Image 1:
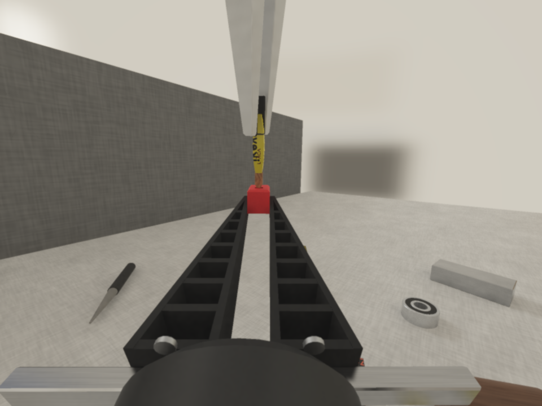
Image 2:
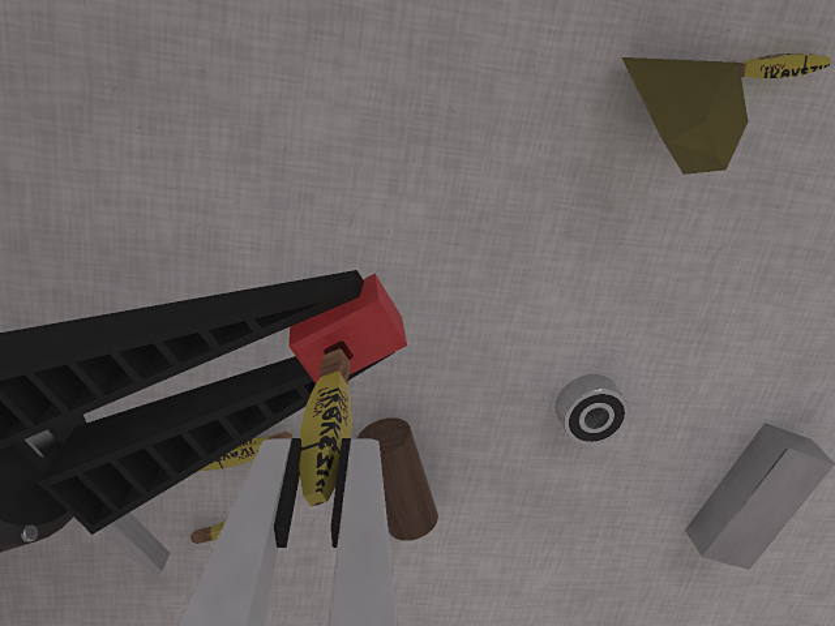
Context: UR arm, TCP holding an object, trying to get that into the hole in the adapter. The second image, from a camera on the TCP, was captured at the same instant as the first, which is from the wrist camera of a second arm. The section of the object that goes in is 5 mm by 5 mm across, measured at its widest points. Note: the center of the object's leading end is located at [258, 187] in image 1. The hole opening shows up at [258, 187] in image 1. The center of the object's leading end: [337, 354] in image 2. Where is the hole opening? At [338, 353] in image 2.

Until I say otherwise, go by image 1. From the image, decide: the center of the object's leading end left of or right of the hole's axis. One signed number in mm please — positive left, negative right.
0.1
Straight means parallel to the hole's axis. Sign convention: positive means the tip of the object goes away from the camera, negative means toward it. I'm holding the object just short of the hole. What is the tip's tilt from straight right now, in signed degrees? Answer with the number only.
7.2
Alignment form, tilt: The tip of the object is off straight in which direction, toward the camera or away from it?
The tip is off straight by 7.2° away from the camera.
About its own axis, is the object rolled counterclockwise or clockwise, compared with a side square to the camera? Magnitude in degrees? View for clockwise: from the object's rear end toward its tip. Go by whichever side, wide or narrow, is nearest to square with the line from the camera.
Can't tell exactly from this view: somewhere between 15.0° clockwise and 49.0° counterclockwise. A closer look or another angle would help.
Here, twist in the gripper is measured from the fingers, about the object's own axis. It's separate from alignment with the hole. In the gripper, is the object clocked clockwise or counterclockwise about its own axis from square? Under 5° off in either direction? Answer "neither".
counterclockwise
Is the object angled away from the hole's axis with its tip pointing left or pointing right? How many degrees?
0.1° left
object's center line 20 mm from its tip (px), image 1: [258, 158]
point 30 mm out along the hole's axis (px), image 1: [259, 142]
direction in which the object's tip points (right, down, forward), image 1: [-0.02, 0.94, 0.34]
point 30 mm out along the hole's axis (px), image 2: [340, 429]
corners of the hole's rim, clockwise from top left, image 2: [322, 350], [342, 339], [354, 357], [334, 367]
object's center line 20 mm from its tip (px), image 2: [329, 407]
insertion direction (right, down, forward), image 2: [-0.11, -0.47, 0.87]
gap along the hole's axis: 0.3 mm
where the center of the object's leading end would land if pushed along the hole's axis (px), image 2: [337, 353]
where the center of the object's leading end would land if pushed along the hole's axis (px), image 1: [258, 187]
